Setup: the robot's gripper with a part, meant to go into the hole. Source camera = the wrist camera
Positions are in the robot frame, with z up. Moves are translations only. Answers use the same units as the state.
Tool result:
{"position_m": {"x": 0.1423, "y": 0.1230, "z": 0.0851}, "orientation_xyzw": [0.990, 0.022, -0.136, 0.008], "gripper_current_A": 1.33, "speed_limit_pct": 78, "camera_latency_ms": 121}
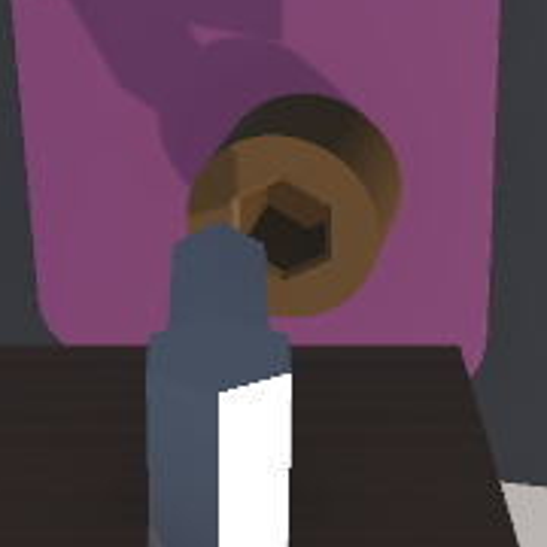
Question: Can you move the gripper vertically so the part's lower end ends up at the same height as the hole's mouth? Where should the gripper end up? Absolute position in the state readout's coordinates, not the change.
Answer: {"x": 0.1423, "y": 0.1230, "z": 0.0746}
